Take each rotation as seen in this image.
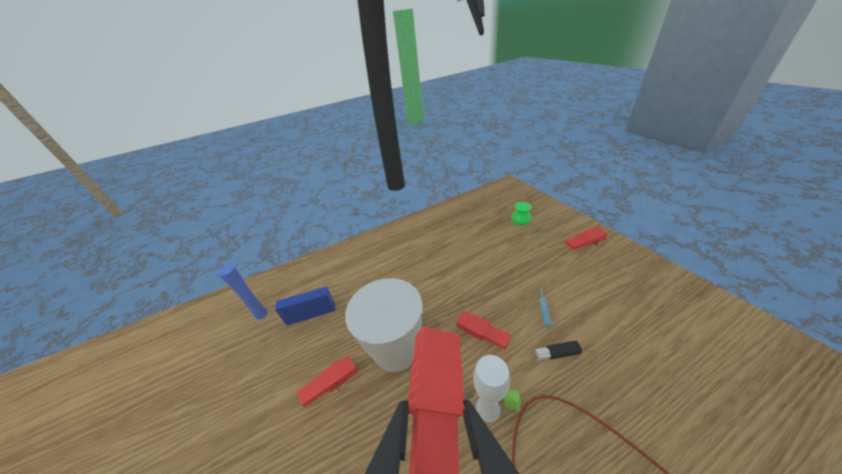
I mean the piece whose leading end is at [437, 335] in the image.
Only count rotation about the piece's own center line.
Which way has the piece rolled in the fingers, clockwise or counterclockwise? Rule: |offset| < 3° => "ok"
Clockwise
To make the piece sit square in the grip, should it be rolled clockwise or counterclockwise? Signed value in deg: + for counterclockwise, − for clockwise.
19
